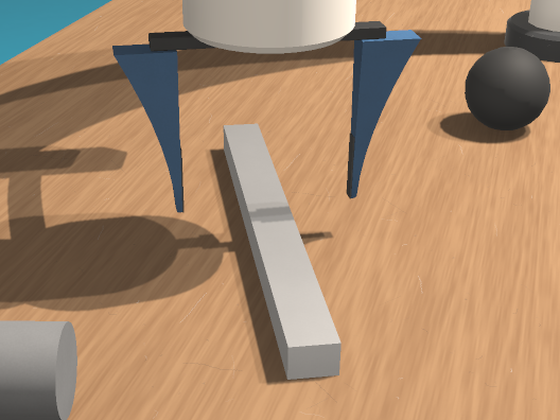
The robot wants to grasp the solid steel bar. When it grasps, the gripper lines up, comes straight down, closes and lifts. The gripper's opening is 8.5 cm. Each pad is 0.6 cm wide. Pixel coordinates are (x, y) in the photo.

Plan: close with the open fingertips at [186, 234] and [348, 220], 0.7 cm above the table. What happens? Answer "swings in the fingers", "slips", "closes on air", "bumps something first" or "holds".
holds
